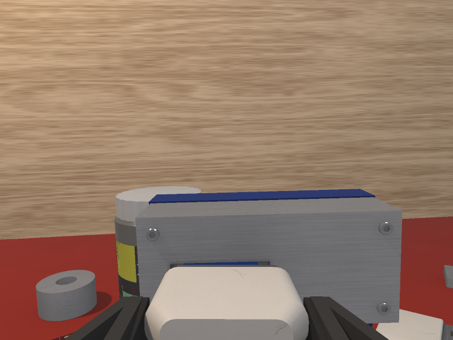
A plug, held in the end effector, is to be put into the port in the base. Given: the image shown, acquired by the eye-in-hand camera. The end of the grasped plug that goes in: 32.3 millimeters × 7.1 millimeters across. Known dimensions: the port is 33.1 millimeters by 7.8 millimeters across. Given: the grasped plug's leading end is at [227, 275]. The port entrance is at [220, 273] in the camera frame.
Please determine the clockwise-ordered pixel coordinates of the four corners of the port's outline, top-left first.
[169, 263], [270, 260], [270, 283], [170, 286]
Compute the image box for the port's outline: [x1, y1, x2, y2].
[169, 260, 270, 286]
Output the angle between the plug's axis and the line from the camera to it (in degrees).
21
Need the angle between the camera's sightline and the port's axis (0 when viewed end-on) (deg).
23
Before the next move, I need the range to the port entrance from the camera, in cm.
12.0 cm
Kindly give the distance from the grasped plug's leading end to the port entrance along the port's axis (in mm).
2
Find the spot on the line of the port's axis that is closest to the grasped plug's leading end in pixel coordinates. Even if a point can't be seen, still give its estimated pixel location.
[220, 275]
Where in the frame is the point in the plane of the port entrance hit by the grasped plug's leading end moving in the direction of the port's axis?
[227, 273]
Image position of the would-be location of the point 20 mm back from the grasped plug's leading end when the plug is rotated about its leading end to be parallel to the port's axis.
[227, 306]
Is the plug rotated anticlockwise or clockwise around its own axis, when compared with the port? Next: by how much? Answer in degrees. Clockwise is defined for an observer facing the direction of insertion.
2° clockwise
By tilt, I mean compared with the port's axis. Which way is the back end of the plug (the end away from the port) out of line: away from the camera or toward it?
Toward it
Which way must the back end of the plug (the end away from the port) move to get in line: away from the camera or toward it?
Away from the camera
